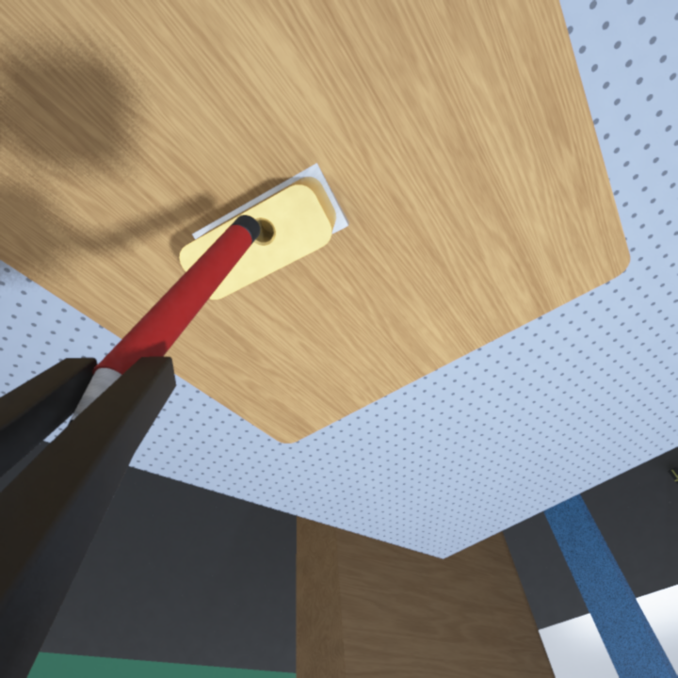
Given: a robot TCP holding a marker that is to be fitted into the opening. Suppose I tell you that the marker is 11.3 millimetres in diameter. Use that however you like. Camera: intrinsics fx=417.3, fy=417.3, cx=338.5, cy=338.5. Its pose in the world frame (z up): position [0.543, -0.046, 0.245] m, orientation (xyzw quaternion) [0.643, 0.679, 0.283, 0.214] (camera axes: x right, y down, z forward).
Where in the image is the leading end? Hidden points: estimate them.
[248, 226]
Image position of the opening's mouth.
[262, 231]
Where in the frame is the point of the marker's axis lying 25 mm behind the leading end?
[225, 253]
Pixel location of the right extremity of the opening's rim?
[273, 232]
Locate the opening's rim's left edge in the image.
[250, 231]
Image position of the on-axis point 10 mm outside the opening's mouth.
[257, 236]
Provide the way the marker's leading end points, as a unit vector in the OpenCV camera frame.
[0.20, -0.62, 0.76]
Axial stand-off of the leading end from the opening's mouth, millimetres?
42 mm
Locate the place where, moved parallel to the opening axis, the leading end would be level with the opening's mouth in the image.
[268, 209]
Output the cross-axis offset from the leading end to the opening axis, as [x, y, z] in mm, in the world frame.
[11.7, -3.8, 2.3]
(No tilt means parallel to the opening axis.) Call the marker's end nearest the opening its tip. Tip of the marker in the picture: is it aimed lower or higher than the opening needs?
higher
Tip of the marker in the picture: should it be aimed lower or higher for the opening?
lower
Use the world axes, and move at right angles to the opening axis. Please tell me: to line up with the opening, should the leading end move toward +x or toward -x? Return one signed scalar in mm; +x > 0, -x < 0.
+12
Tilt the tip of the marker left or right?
Left
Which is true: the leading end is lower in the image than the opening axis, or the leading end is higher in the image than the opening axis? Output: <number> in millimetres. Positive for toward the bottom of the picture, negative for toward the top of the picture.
-12
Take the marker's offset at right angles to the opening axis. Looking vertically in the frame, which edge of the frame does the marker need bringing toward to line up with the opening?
The bottom edge
